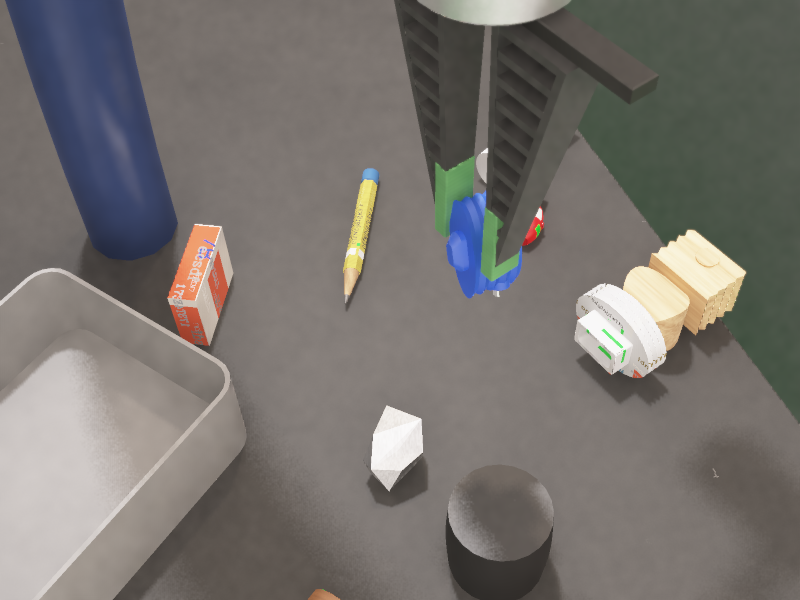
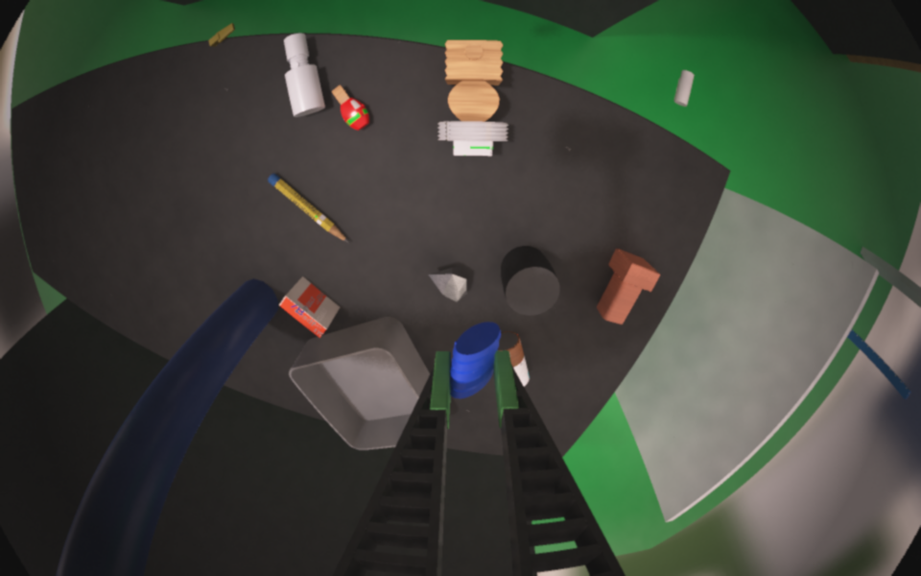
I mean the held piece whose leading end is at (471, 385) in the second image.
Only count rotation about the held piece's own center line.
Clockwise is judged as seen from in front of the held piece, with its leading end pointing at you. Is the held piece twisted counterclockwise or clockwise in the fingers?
Counterclockwise
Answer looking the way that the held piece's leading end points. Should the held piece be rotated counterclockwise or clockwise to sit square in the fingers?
Counterclockwise
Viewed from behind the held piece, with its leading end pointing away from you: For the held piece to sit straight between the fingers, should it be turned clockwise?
No
